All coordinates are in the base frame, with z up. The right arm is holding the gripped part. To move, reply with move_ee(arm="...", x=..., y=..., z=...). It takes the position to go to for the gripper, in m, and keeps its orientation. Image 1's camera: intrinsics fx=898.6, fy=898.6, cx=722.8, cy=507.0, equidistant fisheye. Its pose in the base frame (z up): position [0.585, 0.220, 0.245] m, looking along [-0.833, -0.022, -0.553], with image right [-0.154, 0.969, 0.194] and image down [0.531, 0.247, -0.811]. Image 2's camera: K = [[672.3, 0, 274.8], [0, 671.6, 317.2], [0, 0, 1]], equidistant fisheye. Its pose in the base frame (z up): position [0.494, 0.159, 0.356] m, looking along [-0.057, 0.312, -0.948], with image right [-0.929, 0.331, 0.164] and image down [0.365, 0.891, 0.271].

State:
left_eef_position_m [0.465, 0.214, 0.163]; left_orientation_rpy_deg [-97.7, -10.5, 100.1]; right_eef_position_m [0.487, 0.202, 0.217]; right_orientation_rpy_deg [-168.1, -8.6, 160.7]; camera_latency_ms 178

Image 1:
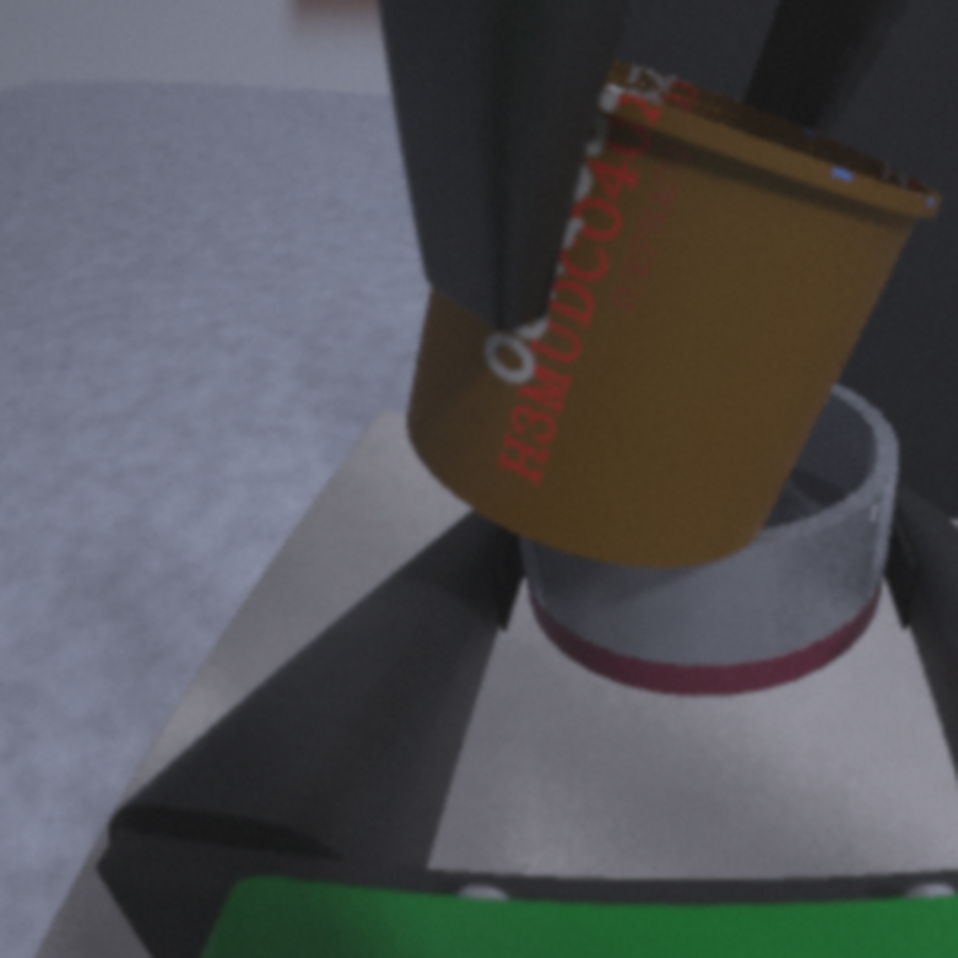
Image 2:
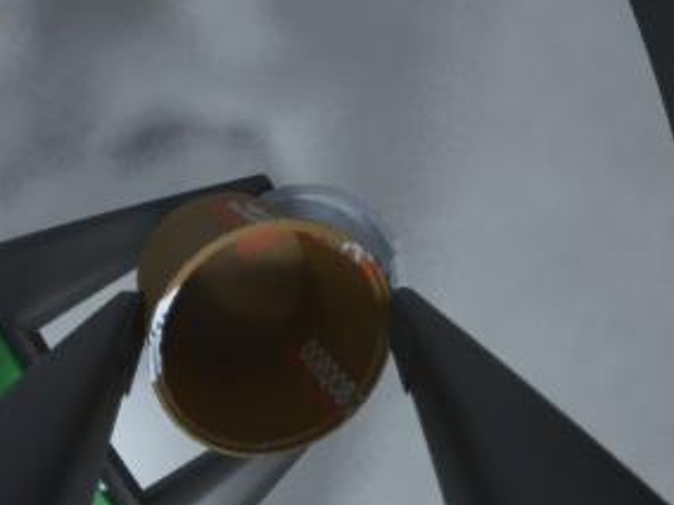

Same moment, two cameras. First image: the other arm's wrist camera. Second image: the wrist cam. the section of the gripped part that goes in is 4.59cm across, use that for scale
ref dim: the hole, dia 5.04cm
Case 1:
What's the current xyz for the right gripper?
[0.487, 0.202, 0.217]
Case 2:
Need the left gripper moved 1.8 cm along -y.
move_ee(arm="left", x=0.465, y=0.196, z=0.163)
